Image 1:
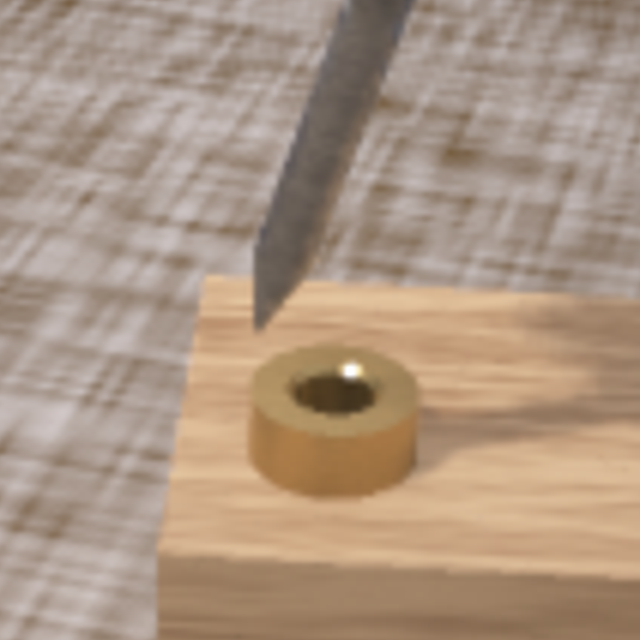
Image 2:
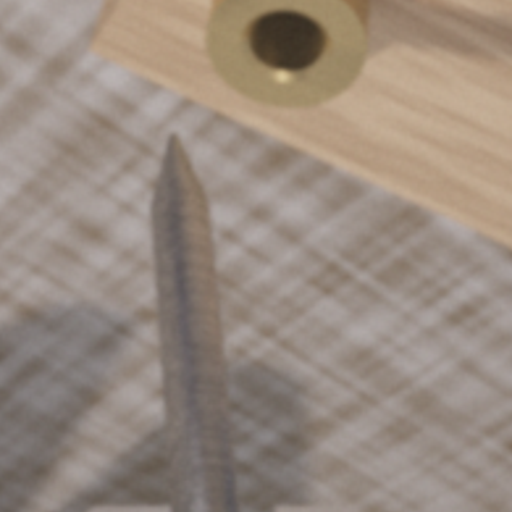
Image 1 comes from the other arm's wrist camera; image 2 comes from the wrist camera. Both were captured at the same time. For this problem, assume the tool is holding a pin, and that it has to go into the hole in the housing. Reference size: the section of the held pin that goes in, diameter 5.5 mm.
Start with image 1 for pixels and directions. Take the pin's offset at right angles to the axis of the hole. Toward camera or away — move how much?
7.4 mm away from the camera.
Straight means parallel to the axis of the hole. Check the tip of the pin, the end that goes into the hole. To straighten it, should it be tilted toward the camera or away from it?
Toward the camera
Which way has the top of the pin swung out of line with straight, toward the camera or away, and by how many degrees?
Toward the camera, 6°
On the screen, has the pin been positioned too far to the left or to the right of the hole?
It has been positioned too far to the left.
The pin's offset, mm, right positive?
-7.4 mm
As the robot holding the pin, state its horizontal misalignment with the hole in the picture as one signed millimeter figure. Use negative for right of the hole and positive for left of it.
+7.4 mm
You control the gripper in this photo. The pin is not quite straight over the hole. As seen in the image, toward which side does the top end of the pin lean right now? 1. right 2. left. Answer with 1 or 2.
1
